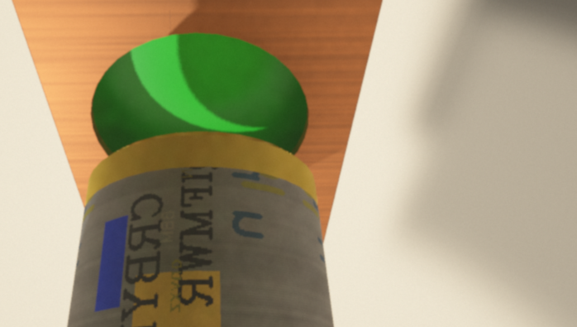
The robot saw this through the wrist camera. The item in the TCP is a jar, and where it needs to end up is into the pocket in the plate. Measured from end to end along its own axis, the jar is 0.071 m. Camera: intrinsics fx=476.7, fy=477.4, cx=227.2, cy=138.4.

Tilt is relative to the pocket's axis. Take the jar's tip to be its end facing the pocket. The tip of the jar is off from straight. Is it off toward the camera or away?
toward
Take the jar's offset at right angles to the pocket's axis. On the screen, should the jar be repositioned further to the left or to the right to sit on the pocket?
It should be repositioned further to the left.
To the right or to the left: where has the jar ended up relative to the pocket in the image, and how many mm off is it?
To the right, 1.0 mm
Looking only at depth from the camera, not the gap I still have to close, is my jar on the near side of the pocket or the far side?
It's on the far side.
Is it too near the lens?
No
